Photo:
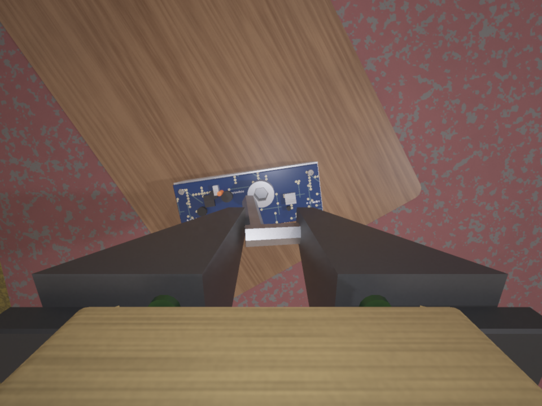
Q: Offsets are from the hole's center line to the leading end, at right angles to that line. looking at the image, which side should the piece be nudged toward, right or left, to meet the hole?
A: right
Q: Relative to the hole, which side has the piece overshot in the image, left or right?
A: Left
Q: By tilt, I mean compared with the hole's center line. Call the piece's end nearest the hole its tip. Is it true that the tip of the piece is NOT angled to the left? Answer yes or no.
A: no
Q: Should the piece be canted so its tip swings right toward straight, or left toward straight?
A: Right
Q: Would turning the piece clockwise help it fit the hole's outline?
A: No.
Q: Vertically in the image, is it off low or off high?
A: Low
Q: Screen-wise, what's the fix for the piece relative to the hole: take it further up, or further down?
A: Take it further up on the screen.
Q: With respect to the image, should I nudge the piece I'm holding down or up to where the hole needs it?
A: up
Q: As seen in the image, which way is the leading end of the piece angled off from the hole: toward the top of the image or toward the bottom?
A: top
